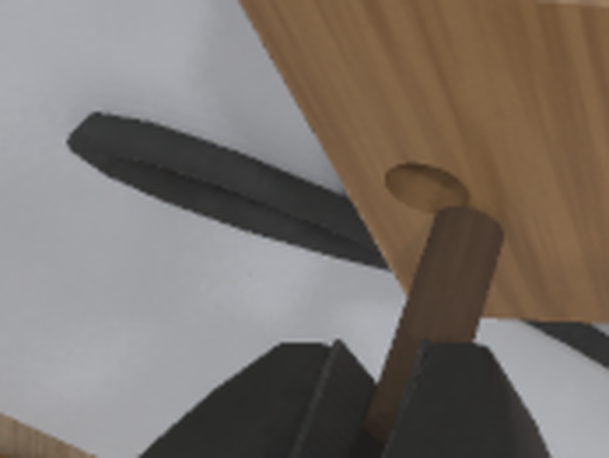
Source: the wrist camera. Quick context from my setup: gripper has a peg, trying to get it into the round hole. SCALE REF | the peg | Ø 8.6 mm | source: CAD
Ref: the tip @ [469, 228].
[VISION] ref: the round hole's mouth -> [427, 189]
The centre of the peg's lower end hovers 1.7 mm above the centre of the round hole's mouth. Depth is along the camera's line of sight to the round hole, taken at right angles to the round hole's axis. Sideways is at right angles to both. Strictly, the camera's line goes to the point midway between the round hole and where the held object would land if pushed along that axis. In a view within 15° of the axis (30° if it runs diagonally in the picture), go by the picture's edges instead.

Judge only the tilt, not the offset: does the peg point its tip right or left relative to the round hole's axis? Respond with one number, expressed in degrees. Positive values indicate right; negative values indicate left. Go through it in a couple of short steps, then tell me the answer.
Tip at [469, 228]
10 mm back along its center line: [450, 288]
If it were straight, that would be at [456, 292]
The difference has a component of 6.2 px left
At about 8.8 px/mm, that's 6.2 / 8.8 = 0.7 mm
Its back end leans asin(0.7 / 10) = 4° that way, so its tip points right
Answer: 4
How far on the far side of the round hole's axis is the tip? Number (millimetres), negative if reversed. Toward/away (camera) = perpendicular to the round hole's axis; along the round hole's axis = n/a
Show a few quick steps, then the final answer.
Tip at [469, 228], round hole at [427, 189]
Gap along the axis ≈ 1.7 mm
Pushed straight in, it lands at [472, 218]
Its miss has a component of 15.9 px farther from the camera
Scale that way ≈ 4.54 px/mm
Offset = 15.9 / 4.54 = 3.5 mm
Answer: 3.5
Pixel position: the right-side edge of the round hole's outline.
[469, 201]
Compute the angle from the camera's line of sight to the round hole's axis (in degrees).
54°
